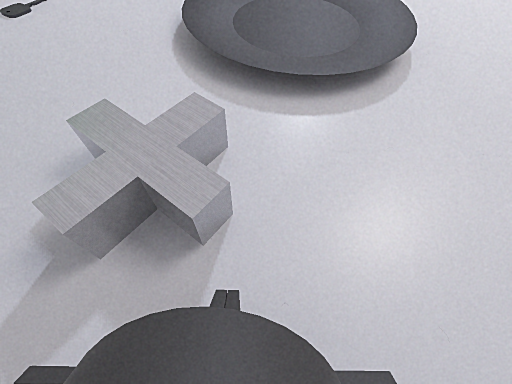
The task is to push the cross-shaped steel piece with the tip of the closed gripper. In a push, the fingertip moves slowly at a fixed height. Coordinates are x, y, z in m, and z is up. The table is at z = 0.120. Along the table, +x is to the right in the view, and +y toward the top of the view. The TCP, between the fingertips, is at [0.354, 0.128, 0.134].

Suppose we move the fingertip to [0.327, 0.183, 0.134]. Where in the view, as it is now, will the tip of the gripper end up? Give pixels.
[185, 198]

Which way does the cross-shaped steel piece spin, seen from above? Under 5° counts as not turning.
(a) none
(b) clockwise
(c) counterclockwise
c

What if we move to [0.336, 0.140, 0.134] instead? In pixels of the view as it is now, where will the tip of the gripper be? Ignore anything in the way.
[193, 273]

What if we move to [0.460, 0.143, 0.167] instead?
[494, 246]
